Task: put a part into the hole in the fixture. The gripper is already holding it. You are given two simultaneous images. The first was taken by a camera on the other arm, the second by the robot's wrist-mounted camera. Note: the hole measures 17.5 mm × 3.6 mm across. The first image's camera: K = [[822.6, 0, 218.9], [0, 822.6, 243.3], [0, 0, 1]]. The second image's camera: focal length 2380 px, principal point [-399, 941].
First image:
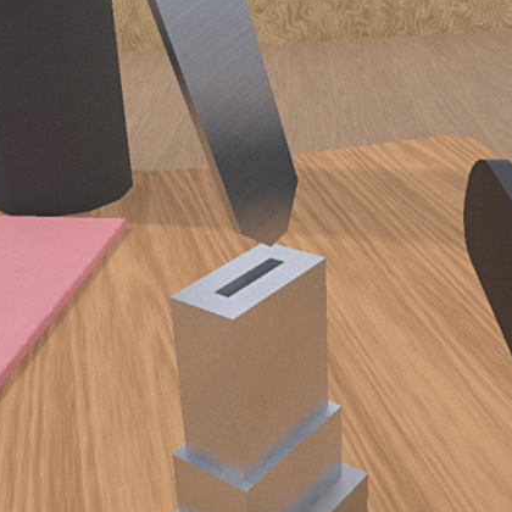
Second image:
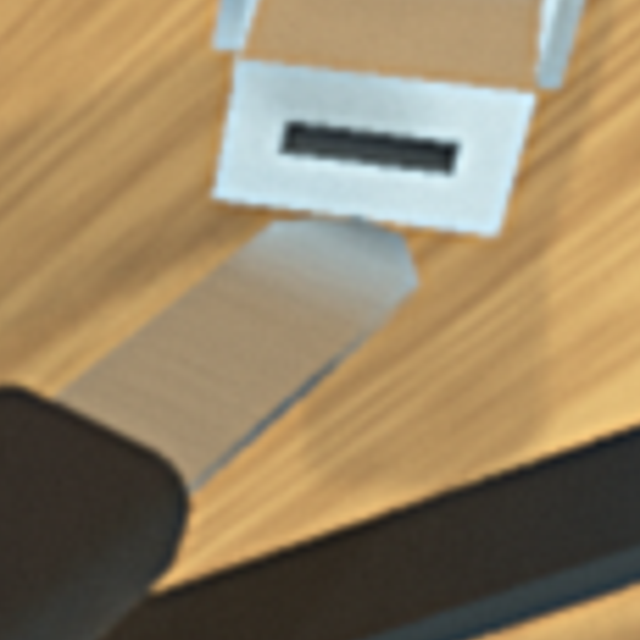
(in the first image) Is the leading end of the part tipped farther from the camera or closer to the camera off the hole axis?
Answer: Farther

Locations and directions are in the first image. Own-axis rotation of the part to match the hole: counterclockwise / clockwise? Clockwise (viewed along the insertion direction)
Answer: Counterclockwise

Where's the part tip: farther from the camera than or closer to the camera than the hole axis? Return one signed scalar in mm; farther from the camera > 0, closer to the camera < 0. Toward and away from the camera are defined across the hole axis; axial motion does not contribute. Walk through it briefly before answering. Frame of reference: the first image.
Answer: The first image: leading end at [277, 237], hole at [250, 276]
The second image: leading end at [380, 229], hole at [368, 148]
Let g be the gap along the axis, d the offset away from the first image's camera, and s the offset to the right in the first image
s ≈ 5.4 mm
In the first image it looks 6.8 mm out along the axis: 0.89 g + 0.45 d - 0.01 s = 6.8
In the second image it looks 2.7 mm across the axis (right is positive): 0.79 d + 0.61 s = 2.7
Solving: g = 8.1 mm, d = -0.8 mm
So: -0.8
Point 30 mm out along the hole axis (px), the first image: [241, 123]
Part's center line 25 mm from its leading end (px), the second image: [261, 328]
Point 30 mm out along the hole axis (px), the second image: [341, 282]
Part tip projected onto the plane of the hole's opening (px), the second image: [386, 195]
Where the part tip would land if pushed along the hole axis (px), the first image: [279, 277]

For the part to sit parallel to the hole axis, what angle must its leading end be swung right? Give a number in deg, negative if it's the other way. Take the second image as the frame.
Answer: -21

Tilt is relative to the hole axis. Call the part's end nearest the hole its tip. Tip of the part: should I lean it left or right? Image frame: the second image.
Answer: Left.
